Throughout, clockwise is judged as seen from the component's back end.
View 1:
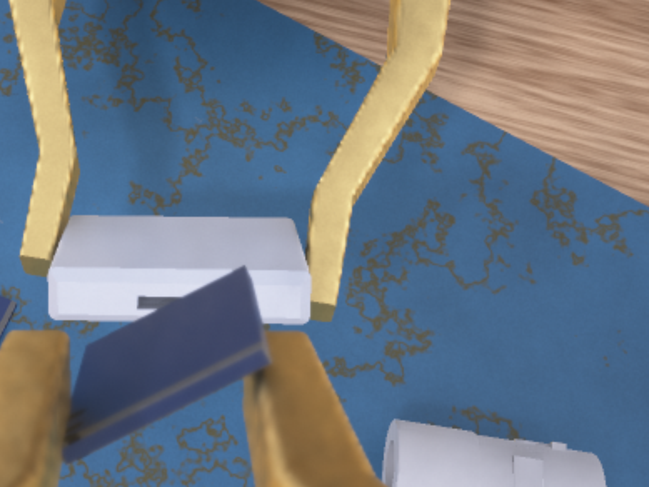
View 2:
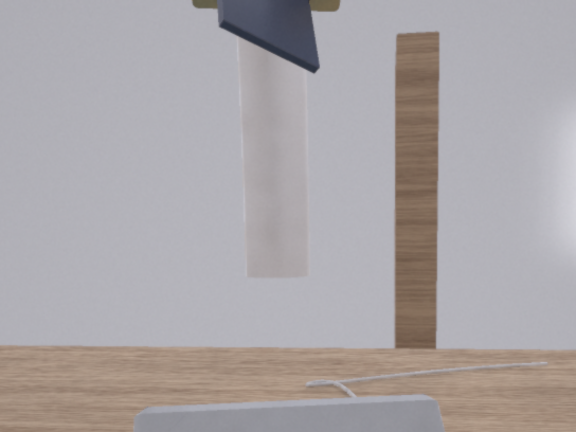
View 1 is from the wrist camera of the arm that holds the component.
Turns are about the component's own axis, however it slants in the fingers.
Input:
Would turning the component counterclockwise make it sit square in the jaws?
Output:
no
